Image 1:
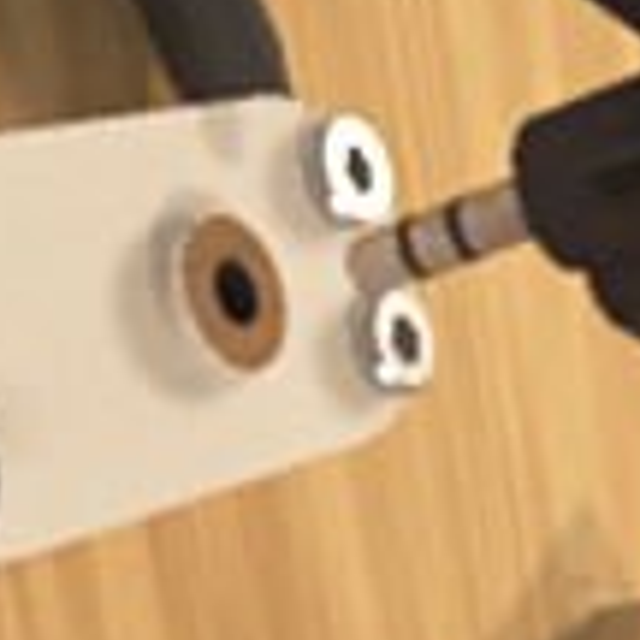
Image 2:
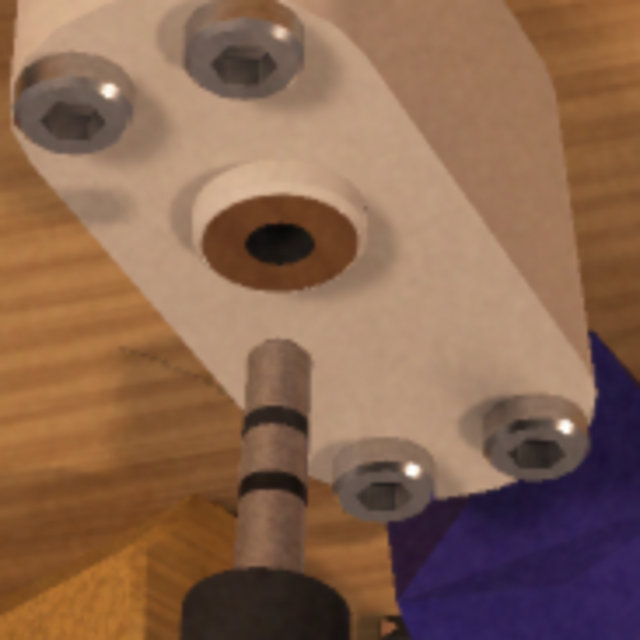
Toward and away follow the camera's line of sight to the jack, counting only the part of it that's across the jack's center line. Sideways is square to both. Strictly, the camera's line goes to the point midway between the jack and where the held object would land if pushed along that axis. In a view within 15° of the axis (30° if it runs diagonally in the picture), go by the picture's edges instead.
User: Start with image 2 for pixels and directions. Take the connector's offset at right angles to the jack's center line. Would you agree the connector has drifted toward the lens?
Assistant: Yes
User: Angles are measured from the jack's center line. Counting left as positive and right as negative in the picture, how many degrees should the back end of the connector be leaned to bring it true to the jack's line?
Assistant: -4°
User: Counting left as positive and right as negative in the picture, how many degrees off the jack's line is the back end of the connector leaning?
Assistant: 4°
